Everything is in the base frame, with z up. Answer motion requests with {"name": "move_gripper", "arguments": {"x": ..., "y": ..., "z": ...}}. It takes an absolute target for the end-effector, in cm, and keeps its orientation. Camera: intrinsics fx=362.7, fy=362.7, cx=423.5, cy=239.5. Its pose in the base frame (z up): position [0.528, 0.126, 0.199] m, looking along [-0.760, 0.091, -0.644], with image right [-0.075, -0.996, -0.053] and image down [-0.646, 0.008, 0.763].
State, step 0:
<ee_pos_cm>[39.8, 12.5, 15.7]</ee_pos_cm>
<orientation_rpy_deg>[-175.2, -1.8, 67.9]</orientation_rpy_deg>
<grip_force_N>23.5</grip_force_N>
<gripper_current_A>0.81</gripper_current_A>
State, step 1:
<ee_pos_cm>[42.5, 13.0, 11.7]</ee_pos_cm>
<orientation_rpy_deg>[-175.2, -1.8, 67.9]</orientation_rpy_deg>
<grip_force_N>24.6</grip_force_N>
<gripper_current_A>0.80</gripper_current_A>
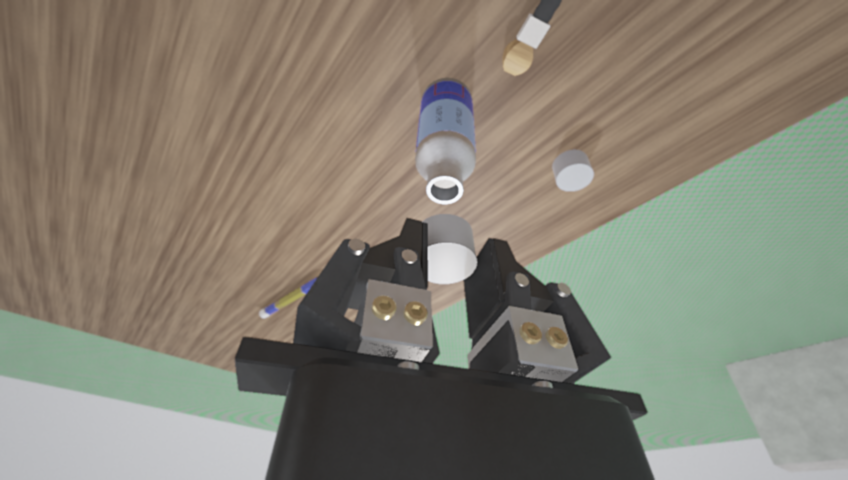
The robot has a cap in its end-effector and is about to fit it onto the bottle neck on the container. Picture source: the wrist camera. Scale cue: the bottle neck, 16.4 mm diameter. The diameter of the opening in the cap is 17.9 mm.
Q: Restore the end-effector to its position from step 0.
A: {"name": "move_gripper", "arguments": {"x": 39.8, "y": 12.5, "z": 15.7}}

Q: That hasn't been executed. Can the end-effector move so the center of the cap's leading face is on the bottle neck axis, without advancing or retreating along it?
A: {"name": "move_gripper", "arguments": {"x": 42.0, "y": 13.0, "z": 11.7}}
